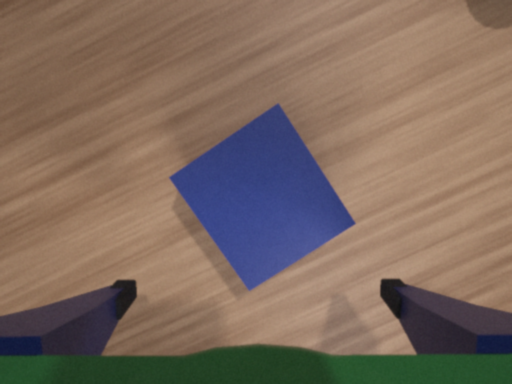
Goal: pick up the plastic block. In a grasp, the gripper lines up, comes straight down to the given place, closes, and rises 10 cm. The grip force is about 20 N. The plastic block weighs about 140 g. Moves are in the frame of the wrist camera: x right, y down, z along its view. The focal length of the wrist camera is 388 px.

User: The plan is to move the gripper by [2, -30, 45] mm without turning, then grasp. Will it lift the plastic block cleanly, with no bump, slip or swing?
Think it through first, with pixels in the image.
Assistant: Open fingertips: [167, 210] and [355, 209]
Their height above the table: 11 mm
Way in: clear.
The fingers overlap it by 34 mm from their tips.
Width at the pads: 68 mm
Once gripped, the pads press on it about 10° from head-on.
Weight: about 140 g
Center of mass: [262, 192], 14 mm horizontally from the middle of where it's gripped
The pads can hold that.
Answer: Yes

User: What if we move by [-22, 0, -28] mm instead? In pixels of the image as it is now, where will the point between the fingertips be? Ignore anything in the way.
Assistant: [191, 309]

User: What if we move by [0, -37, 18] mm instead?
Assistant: [258, 196]

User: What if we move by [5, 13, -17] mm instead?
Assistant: [273, 336]

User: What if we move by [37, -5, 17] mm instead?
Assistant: [341, 267]

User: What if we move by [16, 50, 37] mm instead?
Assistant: [289, 369]

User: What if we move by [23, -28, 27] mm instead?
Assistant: [306, 214]

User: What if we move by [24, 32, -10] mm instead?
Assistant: [322, 381]
